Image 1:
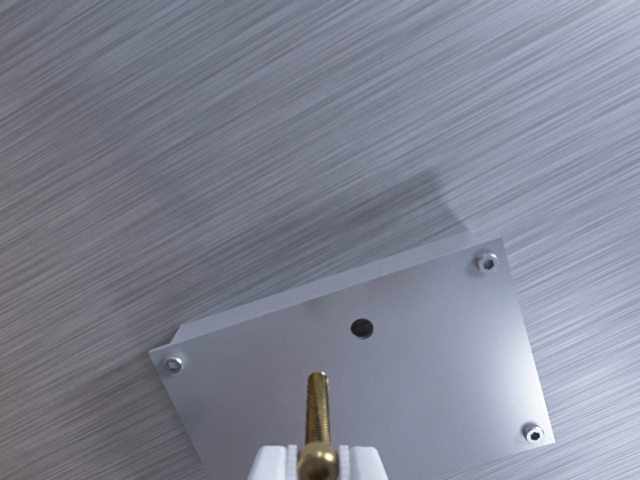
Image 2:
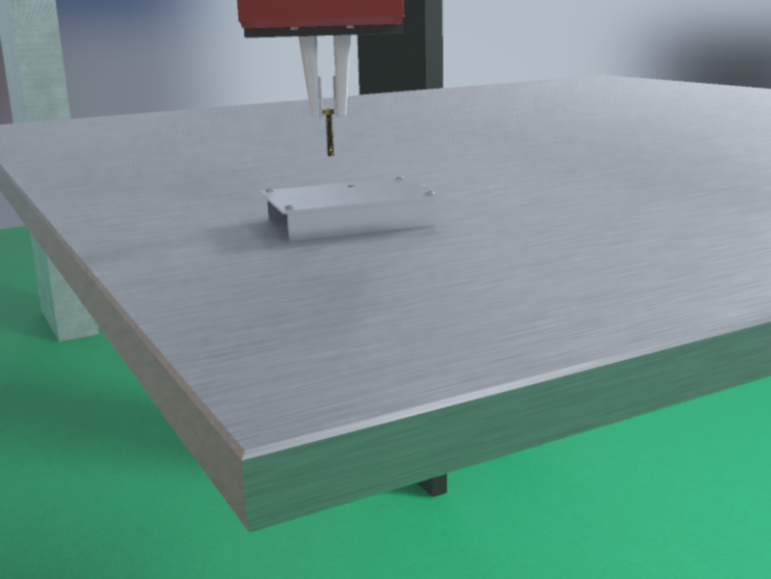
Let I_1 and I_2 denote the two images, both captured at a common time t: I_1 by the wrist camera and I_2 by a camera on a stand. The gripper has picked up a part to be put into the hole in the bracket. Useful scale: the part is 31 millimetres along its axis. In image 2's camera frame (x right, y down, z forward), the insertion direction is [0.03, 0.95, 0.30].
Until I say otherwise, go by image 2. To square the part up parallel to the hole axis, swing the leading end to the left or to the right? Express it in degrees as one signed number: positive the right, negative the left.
0
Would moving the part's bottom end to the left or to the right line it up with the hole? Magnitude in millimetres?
12.4 mm right
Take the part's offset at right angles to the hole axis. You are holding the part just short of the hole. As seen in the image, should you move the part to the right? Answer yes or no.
Yes
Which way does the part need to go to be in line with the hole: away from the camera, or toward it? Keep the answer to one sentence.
It needs to go away from the camera.
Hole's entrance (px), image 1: [361, 329]
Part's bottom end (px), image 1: [317, 379]
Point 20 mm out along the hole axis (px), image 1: [369, 366]
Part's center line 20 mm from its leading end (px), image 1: [317, 434]
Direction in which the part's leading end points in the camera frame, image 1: [-0.01, -0.27, 0.96]
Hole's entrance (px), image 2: [350, 186]
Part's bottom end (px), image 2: [330, 156]
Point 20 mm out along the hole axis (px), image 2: [349, 156]
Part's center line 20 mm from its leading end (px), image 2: [329, 125]
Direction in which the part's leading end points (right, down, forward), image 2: [0.03, 0.95, 0.30]
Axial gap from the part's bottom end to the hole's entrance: 20.8 mm
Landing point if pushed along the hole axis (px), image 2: [332, 187]
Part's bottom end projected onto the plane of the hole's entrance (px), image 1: [317, 339]
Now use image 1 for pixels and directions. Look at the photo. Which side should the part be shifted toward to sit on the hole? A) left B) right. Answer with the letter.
B
